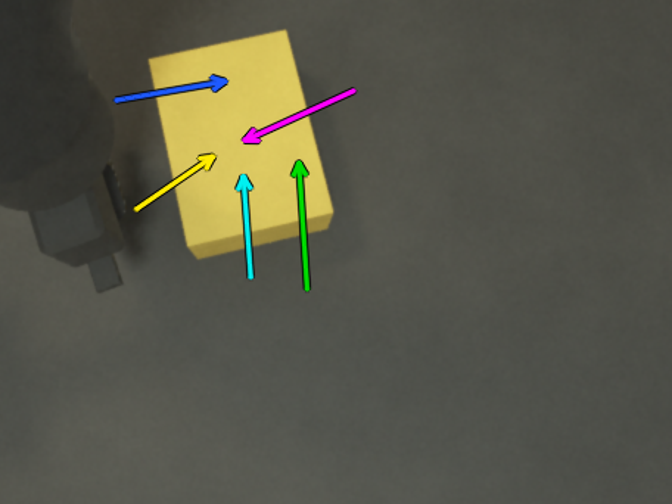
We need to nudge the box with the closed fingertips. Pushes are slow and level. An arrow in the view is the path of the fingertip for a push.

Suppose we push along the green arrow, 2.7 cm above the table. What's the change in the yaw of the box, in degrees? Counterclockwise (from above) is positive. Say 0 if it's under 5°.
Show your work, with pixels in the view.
The push goes from [307, 289] to [298, 163].
In the view, it goes mostly up.
The center of mass is at [240, 146].
The push's line passes right of the center of mass.
Pushing up, right of the center of mass, turns it counterclockwise.
Answer: 24
